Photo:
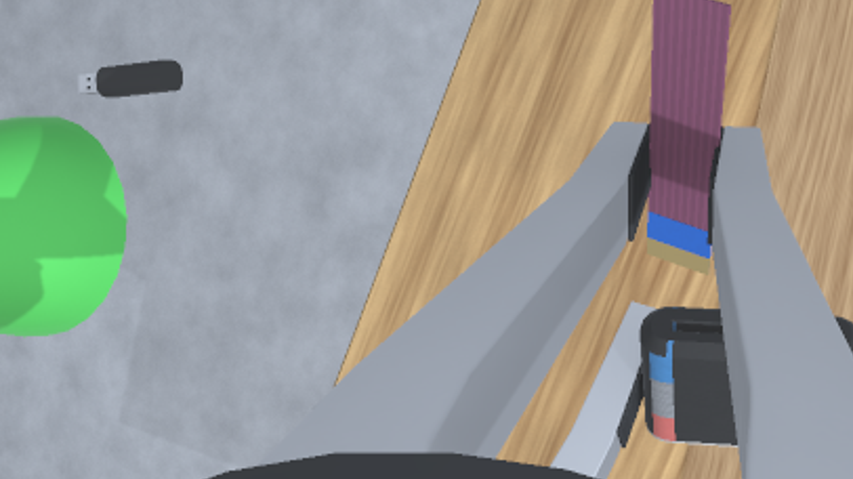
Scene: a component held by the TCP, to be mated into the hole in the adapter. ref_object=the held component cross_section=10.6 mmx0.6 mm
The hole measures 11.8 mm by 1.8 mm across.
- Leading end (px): (677, 263)
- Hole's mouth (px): (708, 327)
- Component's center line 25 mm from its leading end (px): (683, 150)
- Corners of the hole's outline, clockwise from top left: (673, 321), (745, 325), (744, 333), (672, 329)
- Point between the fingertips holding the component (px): (685, 153)
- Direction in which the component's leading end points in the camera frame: [-0.03, 0.72, 0.69]
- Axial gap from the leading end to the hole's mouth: 11.2 mm
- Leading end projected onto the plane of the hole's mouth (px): (679, 310)

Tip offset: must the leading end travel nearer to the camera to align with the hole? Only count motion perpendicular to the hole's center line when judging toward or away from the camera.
Yes

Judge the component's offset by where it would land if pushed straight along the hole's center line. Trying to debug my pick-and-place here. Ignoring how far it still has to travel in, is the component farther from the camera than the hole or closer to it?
Farther

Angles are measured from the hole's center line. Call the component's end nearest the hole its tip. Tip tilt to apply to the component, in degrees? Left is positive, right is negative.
-3°

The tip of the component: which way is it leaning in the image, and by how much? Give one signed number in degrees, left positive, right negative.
3°

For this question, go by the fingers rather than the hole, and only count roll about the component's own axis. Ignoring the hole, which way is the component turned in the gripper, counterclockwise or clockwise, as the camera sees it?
It's turned clockwise in the gripper.

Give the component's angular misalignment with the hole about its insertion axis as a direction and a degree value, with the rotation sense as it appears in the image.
clockwise 18 deg

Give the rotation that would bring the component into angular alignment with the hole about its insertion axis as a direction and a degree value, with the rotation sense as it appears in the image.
anticlockwise 18 deg

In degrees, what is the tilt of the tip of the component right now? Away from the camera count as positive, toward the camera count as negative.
+3°

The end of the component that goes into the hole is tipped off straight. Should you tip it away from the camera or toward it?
toward
